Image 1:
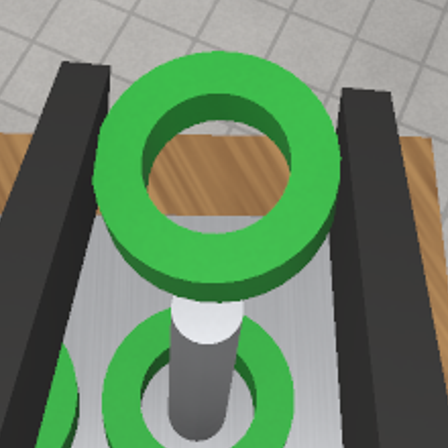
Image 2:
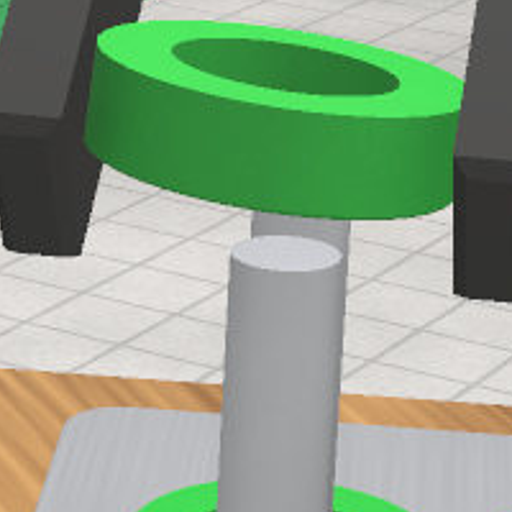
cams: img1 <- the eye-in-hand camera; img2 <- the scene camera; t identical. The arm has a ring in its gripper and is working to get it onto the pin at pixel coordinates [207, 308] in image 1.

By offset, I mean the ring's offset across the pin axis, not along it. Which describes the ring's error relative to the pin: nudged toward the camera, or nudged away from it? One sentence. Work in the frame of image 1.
It's nudged away from the camera.
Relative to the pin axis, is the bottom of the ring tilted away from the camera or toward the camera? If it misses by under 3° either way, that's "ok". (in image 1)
away
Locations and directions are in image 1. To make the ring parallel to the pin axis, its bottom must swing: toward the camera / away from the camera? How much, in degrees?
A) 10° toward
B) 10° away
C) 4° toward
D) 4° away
C
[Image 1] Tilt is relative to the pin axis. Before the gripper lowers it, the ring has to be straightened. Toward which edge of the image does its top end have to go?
Right
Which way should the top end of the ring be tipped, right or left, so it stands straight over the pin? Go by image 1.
It should be tipped right.
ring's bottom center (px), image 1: [219, 186]
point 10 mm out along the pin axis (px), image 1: [210, 277]
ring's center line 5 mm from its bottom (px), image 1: [217, 169]
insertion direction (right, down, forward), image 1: [-0.06, 0.56, 0.83]
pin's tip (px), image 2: [285, 253]
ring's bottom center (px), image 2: [270, 166]
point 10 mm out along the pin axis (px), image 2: [293, 126]
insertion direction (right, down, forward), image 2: [-0.05, 0.96, 0.27]
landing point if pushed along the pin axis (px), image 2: [263, 298]
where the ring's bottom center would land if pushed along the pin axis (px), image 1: [216, 221]
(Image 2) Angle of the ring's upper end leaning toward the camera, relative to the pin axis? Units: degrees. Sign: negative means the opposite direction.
-3
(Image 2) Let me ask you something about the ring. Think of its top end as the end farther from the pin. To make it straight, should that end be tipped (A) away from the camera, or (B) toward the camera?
B
